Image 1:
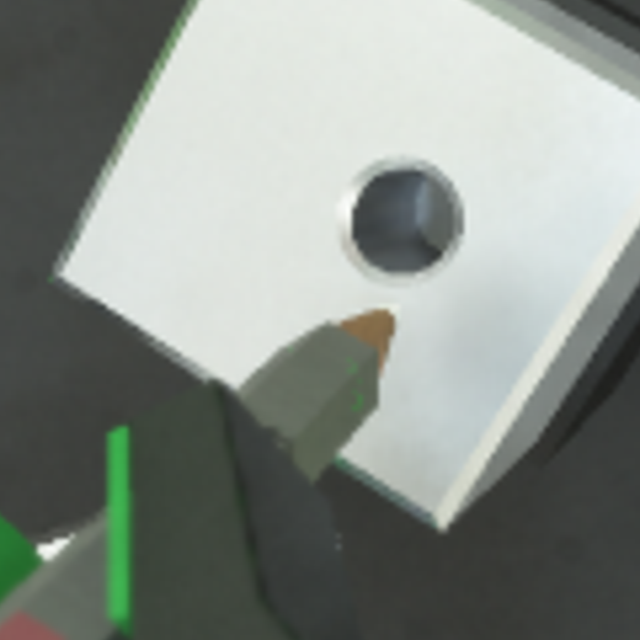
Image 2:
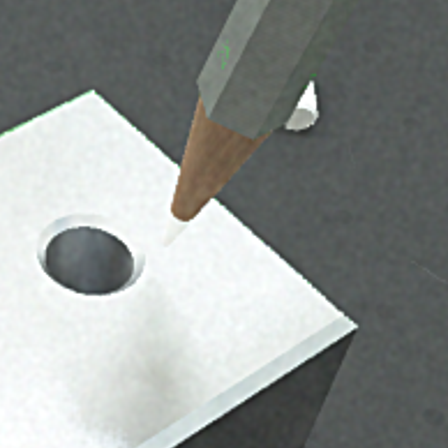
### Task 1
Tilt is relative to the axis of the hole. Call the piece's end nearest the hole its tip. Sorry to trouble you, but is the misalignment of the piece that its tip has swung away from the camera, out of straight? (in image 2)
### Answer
Yes

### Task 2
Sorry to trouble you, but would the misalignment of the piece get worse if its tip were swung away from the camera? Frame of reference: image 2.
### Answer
Yes

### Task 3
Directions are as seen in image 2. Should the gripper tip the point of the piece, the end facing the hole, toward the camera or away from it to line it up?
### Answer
Toward the camera

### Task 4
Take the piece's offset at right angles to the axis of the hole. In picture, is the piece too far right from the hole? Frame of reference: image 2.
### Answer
Yes

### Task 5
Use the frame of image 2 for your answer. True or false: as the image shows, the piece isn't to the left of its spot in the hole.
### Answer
True

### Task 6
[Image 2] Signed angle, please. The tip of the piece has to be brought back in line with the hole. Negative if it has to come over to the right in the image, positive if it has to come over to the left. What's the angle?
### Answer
-9°
